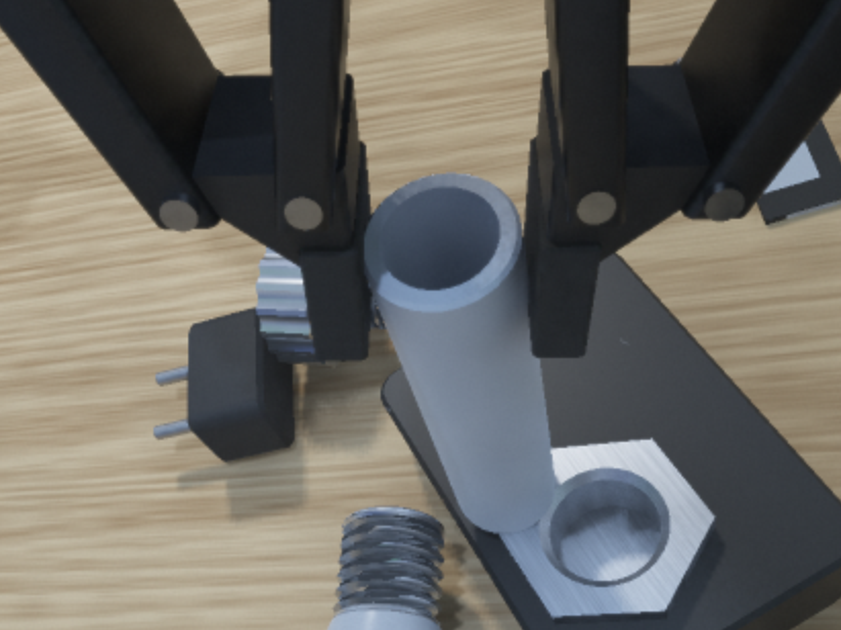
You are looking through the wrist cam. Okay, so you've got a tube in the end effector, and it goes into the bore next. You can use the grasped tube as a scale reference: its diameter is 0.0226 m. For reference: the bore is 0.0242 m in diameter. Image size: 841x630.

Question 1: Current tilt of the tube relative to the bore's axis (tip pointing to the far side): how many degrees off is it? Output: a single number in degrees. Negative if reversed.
5
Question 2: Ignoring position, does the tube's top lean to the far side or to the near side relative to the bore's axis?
Near side
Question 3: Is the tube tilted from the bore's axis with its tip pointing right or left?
Left
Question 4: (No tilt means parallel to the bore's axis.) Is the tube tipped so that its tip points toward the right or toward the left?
Its tip points toward the left.
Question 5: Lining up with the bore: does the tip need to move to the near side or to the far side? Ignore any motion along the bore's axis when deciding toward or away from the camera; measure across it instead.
Near side
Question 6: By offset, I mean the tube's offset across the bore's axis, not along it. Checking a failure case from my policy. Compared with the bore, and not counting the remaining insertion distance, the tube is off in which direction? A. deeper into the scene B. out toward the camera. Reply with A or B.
A
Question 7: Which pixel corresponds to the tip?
(505, 486)
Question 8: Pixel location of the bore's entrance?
(603, 525)
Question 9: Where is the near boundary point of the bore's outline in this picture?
(622, 574)
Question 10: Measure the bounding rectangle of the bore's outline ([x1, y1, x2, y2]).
[548, 475, 660, 577]
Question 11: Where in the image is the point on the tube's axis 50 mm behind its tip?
(477, 381)
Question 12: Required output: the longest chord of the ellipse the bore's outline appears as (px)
113 px
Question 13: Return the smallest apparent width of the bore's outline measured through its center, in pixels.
101 px
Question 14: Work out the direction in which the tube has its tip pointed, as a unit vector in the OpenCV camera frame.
[0.18, 0.34, 0.92]
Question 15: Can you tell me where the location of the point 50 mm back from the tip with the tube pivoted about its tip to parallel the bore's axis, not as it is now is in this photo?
(451, 367)
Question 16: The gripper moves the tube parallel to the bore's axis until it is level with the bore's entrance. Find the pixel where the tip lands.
(506, 489)
